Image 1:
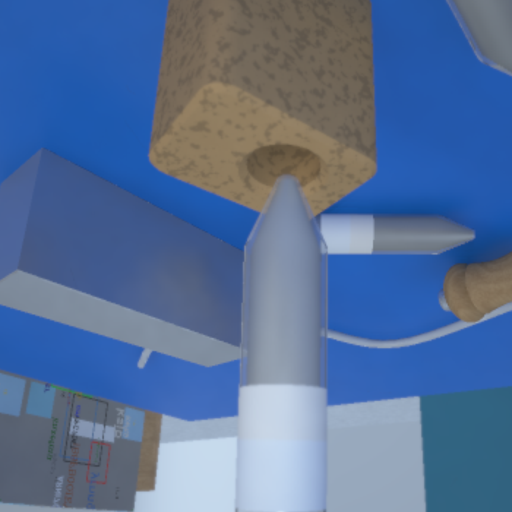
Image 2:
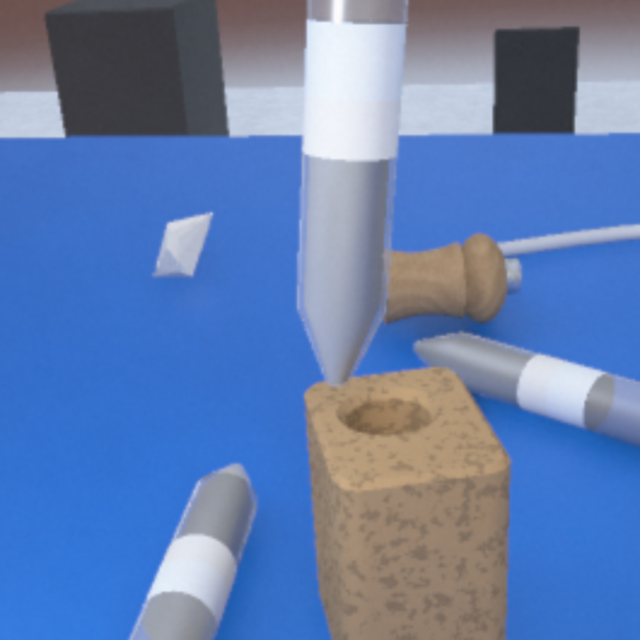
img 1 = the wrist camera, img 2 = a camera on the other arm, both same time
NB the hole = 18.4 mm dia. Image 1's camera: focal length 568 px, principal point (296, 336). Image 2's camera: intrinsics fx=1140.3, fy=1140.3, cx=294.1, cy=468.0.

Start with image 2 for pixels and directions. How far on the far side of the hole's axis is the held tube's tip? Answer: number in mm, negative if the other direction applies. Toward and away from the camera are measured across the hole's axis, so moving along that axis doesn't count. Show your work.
Image 2: tip at (337, 384), hole at (388, 410)
Image 1: tip at (287, 179), hole at (283, 173)
Let g be the gap along the axis, d the offset away from image 2's camera, and s the offset to the right in image 2
s ≈ -10.3 mm
In image 2 it looks 5.8 mm out along the axis: 0.89 g + 0.46 d + 0.01 s = 5.8
In image 1 it looks 0.9 mm across the axis (right is positive): 0.72 d - 0.7 s = 0.9
Solving: g = 11.2 mm, d = -8.8 mm
Answer: -8.8

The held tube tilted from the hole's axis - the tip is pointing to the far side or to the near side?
near side

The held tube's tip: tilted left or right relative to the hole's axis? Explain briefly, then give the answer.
Tip at (337, 384)
50 mm back along its center line: (350, 130)
If it were straight, that would be at (323, 137)
The difference has a component of 27.9 px right
At about 5.44 px/mm, that's 27.9 / 5.44 = 5.1 mm
Its back end leans asin(5.1 / 50) = 6° that way, so its tip points left
Answer: left
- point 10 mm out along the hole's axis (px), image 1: (282, 208)
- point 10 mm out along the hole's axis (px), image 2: (386, 368)
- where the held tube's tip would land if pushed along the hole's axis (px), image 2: (340, 432)
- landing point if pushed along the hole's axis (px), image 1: (288, 137)

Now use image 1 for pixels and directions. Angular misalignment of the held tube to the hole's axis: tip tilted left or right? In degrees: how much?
0 degrees
